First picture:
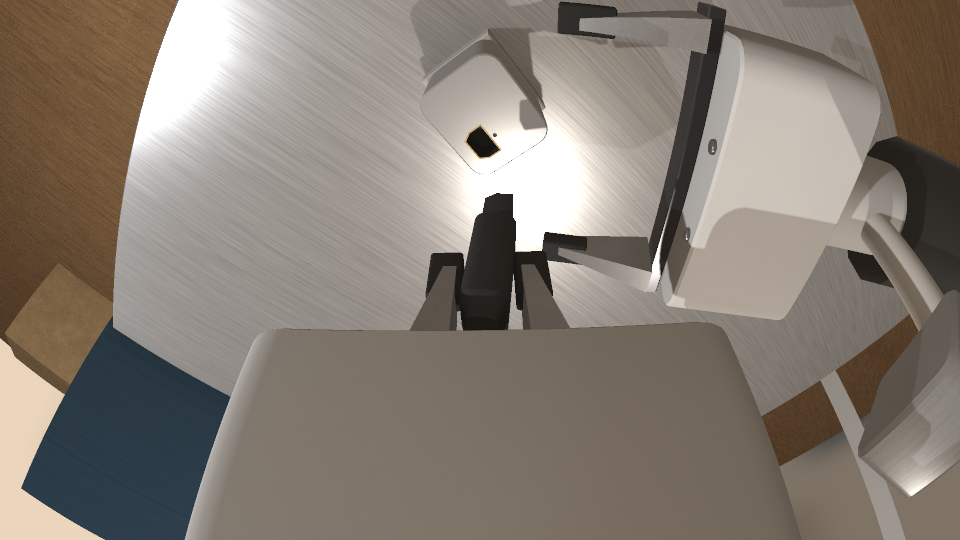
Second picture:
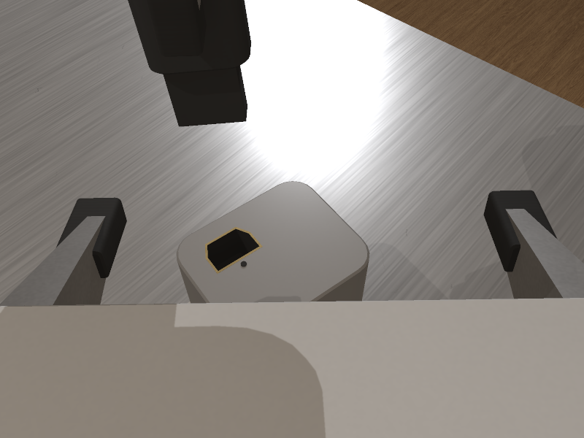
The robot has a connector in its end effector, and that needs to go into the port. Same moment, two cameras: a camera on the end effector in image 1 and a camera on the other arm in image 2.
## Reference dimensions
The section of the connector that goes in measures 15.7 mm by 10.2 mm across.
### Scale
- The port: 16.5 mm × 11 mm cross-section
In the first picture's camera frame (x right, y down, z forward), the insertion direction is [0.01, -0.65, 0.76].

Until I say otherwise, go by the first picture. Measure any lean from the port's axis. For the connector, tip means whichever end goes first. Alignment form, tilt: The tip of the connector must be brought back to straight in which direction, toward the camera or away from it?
The tip must be brought back 5° away from the camera.
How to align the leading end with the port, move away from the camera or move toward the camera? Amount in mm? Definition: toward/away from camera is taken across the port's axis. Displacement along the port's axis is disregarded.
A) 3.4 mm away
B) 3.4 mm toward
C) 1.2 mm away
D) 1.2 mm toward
A
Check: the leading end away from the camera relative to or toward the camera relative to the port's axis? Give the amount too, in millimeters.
3.4 mm toward
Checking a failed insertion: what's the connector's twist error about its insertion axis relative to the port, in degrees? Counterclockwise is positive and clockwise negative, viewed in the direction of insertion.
-36°
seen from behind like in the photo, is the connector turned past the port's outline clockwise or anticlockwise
clockwise
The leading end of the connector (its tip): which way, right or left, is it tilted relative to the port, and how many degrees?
Right, 6°
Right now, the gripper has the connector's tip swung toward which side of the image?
Right
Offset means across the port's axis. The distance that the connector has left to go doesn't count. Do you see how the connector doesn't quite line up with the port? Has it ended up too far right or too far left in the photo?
It's ended up too far right.
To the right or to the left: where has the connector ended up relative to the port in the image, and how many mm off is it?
To the right, 7.2 mm
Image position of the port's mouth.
(481, 143)
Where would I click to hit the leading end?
(499, 210)
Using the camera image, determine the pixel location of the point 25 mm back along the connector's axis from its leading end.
(492, 257)
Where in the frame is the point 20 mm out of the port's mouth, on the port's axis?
(481, 161)
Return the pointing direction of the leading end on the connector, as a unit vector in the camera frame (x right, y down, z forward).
[0.12, -0.71, 0.69]
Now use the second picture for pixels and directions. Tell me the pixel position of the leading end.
(214, 111)
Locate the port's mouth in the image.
(230, 247)
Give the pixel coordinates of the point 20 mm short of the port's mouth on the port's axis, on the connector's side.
(223, 211)
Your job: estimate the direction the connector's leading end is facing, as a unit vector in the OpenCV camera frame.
[0.10, 0.68, 0.73]
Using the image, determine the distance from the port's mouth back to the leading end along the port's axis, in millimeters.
68.3
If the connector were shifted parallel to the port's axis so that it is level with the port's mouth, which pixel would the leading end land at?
(239, 265)
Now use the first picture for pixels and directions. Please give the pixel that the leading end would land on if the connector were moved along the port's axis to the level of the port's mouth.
(495, 137)
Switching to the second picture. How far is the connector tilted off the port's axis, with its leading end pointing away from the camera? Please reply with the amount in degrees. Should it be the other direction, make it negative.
-7
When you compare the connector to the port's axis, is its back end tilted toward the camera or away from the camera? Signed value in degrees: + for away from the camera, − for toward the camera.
+7
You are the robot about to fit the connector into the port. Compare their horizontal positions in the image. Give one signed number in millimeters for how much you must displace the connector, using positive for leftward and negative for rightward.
+2.0 mm
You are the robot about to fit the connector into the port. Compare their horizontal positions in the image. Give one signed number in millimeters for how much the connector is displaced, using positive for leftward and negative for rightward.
-2.0 mm
